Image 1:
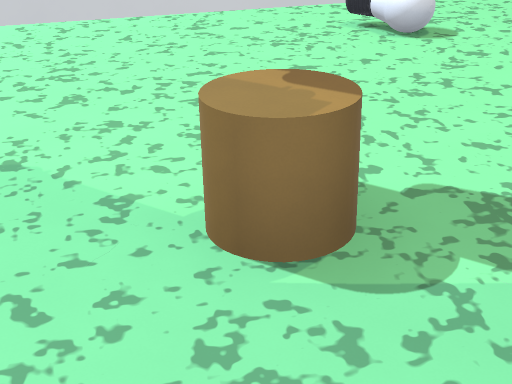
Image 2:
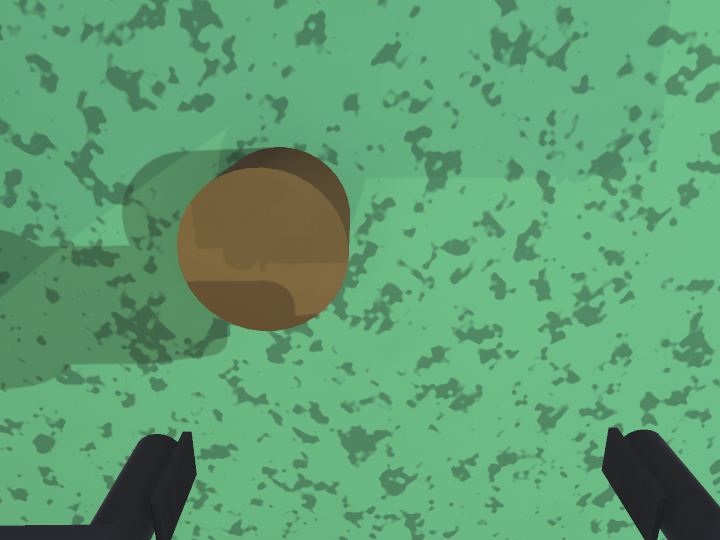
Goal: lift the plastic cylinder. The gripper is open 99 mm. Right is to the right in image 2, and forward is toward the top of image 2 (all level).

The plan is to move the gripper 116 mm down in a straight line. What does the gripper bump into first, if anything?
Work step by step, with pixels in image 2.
Path of the gripper's tip: (399, 450) to (380, 282)
Height above the table: 128 mm to 12 mm
After 74 mm, a finger hits the plastic cylinder at (246, 313).
Answer: The plastic cylinder
